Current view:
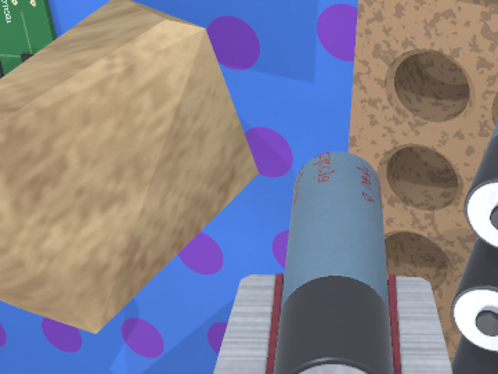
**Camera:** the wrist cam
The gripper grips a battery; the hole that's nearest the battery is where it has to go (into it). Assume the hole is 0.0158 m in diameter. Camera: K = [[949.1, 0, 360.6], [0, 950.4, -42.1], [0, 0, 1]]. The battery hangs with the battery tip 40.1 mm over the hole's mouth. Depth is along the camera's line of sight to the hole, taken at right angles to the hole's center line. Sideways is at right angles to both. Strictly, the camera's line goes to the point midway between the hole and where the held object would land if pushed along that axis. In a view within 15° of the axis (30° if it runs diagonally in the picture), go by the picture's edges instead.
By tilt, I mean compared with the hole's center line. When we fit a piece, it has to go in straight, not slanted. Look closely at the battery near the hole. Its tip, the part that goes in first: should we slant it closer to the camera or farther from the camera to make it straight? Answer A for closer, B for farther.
A

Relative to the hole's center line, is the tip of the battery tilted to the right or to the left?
Left

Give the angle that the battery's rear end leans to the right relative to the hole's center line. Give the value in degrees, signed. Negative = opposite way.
15

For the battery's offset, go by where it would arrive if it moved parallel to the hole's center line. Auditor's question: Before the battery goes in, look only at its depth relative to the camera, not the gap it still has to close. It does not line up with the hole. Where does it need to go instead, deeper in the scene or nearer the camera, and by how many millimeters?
Deeper in the scene, 0.6 mm

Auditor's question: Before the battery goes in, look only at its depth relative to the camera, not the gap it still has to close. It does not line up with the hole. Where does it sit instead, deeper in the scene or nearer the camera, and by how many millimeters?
Nearer the camera, 0.6 mm

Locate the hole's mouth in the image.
[429, 91]

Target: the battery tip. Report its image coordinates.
[337, 190]

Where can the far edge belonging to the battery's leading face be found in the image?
[319, 225]

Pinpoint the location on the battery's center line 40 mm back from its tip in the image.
[334, 354]

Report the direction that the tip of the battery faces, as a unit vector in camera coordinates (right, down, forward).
[-0.01, -0.27, 0.96]

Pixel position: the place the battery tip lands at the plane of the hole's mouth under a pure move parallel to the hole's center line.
[409, 76]
